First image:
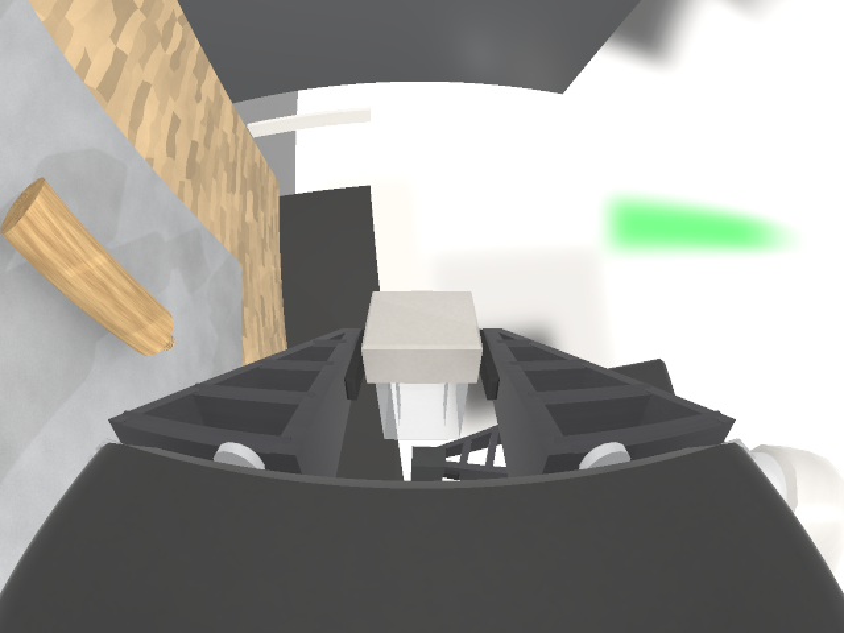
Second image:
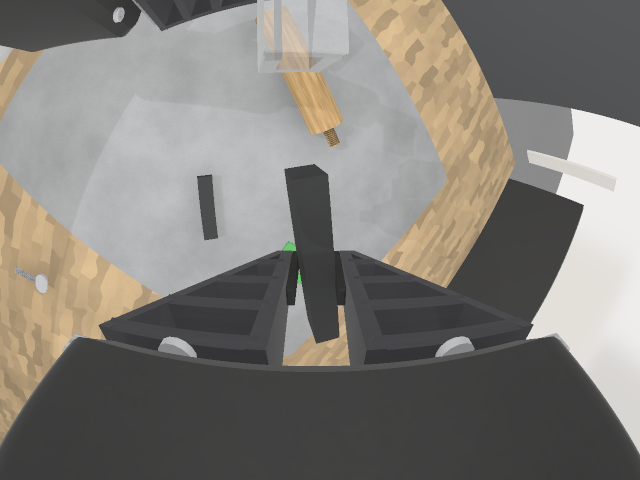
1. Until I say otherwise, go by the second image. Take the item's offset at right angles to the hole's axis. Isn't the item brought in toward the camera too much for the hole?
Yes
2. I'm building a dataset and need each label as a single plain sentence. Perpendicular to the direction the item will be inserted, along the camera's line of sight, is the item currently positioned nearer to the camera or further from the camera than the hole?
It is positioned nearer to the camera.
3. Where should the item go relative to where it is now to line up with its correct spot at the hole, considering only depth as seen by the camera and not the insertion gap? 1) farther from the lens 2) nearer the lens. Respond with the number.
1
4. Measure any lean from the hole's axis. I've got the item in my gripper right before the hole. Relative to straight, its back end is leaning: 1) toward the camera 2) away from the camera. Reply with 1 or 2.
2
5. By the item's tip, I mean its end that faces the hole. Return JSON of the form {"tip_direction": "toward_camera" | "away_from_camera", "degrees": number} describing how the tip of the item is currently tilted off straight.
{"tip_direction": "toward_camera", "degrees": 3}
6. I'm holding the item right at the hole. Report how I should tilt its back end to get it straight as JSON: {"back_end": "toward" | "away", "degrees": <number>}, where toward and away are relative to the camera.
{"back_end": "toward", "degrees": 3}
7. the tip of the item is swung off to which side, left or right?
left
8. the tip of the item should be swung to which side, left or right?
right
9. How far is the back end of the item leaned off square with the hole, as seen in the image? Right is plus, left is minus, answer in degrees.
4°
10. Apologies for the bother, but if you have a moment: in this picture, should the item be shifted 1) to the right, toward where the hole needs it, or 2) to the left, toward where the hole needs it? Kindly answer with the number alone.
2
